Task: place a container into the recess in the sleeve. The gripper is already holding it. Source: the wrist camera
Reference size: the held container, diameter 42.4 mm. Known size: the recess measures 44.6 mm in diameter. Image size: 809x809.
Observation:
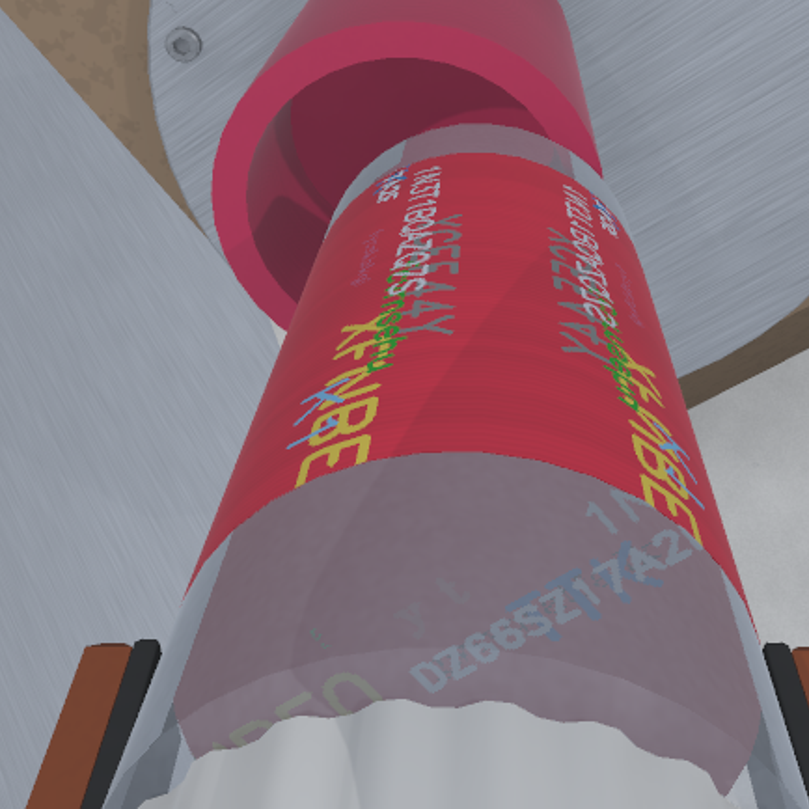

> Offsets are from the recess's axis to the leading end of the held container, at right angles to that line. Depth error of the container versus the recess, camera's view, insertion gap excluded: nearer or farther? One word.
farther
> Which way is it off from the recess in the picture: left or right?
Right
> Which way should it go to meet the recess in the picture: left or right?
Left
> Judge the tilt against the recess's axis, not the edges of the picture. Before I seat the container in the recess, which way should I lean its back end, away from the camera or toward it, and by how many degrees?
Away from the camera, by 3.8 degrees.
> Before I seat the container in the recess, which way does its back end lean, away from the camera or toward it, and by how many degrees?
Toward the camera, by 3.8 degrees.
